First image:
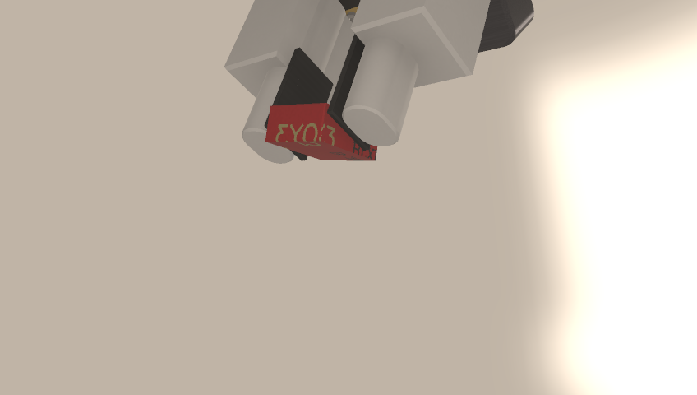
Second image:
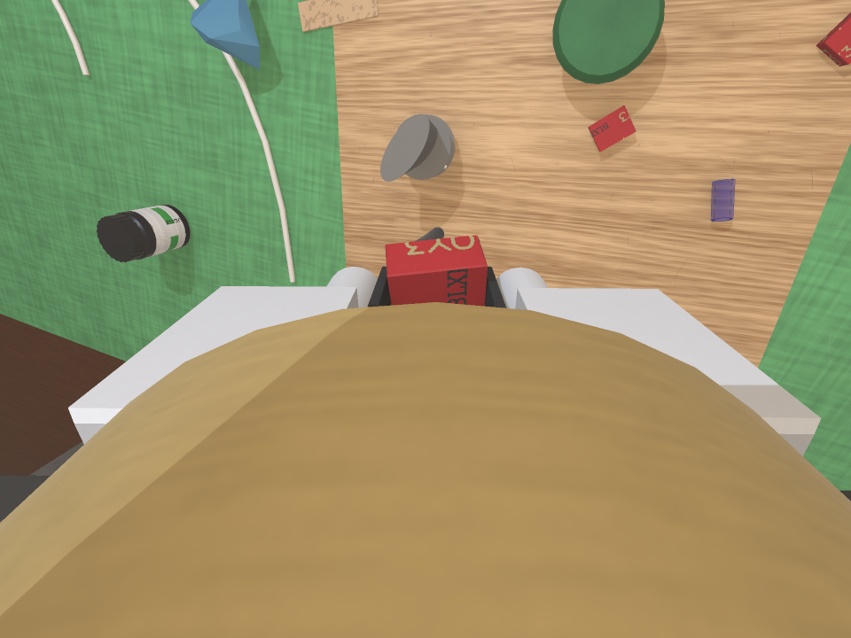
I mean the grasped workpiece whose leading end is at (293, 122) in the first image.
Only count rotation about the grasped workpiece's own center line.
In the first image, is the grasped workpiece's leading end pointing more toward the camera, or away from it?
toward

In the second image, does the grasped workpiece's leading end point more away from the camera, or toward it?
away

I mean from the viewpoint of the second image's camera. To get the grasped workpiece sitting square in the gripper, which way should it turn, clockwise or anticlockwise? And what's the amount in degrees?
clockwise, 7°

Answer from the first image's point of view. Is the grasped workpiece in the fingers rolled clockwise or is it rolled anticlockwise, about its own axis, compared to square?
clockwise

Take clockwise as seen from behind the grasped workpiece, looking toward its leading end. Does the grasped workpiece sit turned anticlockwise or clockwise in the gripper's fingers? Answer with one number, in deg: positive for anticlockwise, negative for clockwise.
7

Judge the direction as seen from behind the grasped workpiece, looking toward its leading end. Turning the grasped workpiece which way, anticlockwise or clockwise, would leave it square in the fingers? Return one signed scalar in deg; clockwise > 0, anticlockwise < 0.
7
